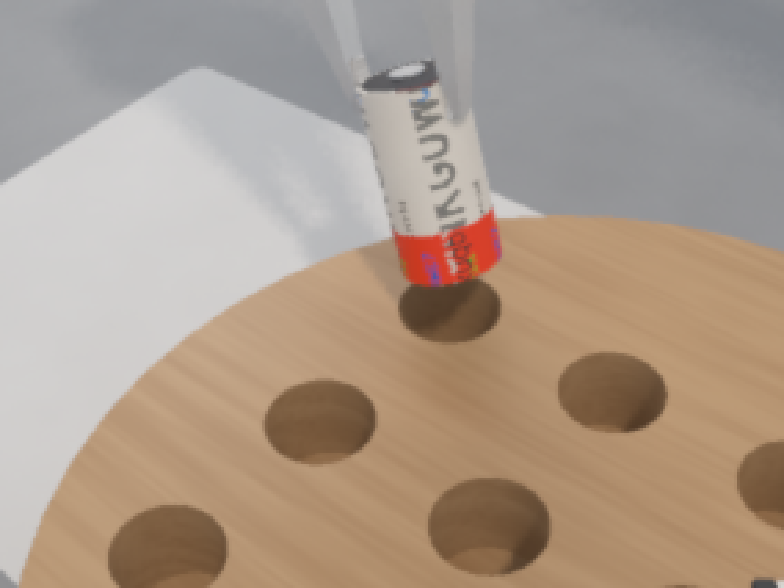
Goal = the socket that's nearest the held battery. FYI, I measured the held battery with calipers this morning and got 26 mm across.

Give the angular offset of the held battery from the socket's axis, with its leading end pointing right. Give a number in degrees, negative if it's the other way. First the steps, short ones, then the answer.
Leading end at (452, 262)
50 mm back along its center line: (407, 75)
If it were straight, that would be at (450, 95)
The difference has a component of 43.2 px left
At about 4.31 px/mm, that's 43.2 / 4.31 = 10.0 mm
Its upper end leans asin(10.0 / 50) = 12° that way, so its leading end points right
Answer: 12
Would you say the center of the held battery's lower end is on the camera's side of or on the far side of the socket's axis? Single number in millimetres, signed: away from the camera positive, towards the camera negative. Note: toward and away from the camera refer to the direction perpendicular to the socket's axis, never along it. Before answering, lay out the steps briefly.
Leading end at (452, 262), socket at (449, 307)
Gap along the axis ≈ 15.8 mm
Pushed straight in, it lands at (453, 308)
Its miss has a component of 1.6 px towards the camera
Scale that way ≈ 2.61 px/mm
Offset = 1.6 / 2.61 = 0.6 mm
Answer: -0.6
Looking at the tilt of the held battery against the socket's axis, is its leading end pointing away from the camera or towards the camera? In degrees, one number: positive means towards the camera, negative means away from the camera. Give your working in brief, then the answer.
If it were straight, the held battery would be seen about 49° from end-on
It's seen about 67° from end-on
Its upper end leans 67 - 49 = 18° away from the camera, so its leading end points towards the camera
Answer: 18
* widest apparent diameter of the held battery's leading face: 102 px
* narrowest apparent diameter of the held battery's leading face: 41 px
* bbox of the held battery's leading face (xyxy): [403, 240, 503, 286]
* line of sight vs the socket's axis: 47 deg
